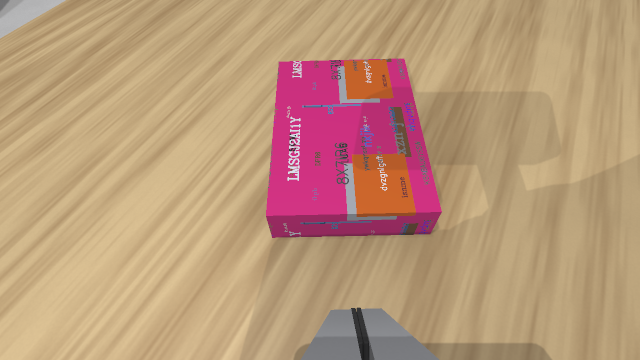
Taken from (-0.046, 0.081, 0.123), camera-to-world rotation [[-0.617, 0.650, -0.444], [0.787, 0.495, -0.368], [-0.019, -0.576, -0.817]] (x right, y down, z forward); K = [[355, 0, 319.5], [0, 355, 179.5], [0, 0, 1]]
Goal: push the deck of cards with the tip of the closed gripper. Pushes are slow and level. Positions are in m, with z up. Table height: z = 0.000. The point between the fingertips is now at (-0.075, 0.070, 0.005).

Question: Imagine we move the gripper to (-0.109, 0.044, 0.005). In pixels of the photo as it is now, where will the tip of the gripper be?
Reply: (349, 202)

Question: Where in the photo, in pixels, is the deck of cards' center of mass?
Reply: (345, 137)

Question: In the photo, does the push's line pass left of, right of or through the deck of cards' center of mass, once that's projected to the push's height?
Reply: Through it

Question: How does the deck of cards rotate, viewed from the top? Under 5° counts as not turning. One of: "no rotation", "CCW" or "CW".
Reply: no rotation

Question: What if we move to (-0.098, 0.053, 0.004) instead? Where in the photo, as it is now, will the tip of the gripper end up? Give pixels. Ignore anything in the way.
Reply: (352, 236)

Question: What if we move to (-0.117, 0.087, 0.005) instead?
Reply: (461, 250)
